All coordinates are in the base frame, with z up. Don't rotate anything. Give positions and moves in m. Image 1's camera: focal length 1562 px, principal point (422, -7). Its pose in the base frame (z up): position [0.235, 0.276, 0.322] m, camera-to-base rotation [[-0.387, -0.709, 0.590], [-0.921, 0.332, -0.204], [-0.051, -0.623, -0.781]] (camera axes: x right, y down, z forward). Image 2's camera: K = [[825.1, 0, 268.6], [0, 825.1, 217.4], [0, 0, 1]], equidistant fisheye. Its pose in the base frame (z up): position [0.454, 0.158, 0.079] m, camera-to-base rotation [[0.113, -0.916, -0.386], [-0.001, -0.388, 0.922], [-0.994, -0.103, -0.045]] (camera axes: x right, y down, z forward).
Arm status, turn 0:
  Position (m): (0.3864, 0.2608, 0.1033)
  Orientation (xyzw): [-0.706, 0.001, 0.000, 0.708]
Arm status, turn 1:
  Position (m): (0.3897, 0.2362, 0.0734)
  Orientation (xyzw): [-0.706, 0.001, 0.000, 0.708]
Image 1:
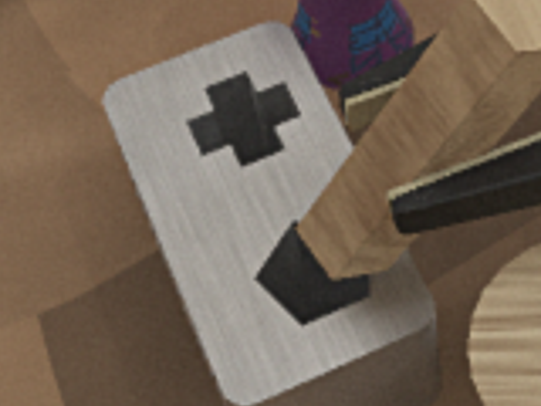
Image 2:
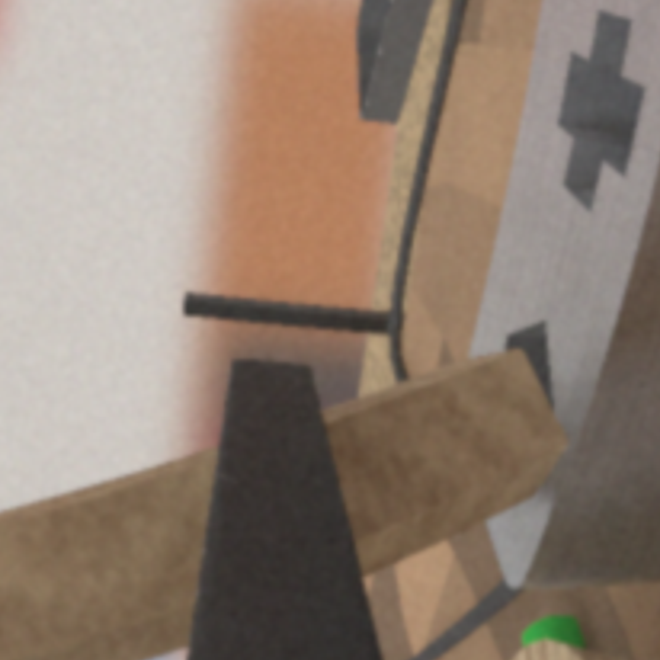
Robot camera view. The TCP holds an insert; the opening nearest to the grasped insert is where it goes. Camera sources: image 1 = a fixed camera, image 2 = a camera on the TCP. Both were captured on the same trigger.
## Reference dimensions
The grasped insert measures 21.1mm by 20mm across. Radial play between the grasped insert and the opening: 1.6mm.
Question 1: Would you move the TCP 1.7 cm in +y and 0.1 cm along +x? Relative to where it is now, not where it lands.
(0.0010, 0.0170, 0.0000)

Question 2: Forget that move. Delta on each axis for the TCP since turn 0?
(0.0033, -0.0246, -0.0299)
